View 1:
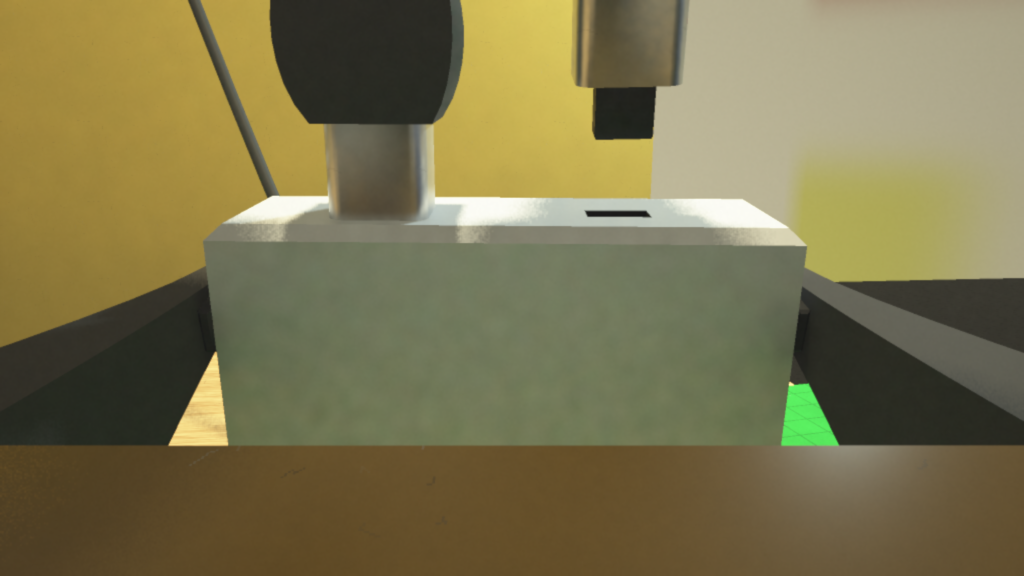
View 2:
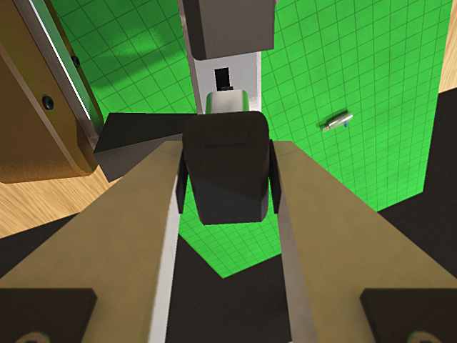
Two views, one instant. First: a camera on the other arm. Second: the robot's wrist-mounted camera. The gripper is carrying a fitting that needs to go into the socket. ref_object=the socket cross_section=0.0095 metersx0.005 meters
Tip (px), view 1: [621, 136]
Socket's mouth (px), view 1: [617, 213]
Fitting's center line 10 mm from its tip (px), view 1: [625, 65]
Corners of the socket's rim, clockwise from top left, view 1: [584, 210], [646, 210], [651, 217], [587, 216]
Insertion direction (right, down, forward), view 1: [0.00, 0.96, 0.30]
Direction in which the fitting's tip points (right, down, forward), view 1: [0.02, 0.89, 0.45]
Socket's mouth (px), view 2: [222, 80]
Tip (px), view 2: [228, 97]
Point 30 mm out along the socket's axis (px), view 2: [238, 130]
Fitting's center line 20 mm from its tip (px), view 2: [228, 133]
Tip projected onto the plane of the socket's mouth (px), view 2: [222, 80]
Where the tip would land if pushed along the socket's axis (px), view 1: [617, 213]

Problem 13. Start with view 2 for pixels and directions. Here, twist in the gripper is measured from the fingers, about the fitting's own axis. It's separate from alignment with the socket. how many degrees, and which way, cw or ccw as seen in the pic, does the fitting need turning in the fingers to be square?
5° cw

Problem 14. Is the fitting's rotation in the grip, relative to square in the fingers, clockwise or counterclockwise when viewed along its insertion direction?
Counterclockwise

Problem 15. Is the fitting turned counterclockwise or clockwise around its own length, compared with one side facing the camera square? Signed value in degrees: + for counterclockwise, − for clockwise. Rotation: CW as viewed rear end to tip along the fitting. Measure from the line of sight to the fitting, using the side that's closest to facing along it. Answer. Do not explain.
4

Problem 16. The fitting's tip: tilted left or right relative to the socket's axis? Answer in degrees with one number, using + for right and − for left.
9

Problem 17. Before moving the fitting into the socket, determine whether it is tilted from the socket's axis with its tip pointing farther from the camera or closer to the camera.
Farther

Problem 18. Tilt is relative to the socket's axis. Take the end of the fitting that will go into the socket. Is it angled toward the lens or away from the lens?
Away from the lens

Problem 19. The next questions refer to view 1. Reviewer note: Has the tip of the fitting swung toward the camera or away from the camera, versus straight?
The tip has swung 10° away from the camera.

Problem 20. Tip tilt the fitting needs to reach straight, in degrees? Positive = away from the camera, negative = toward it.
-10°
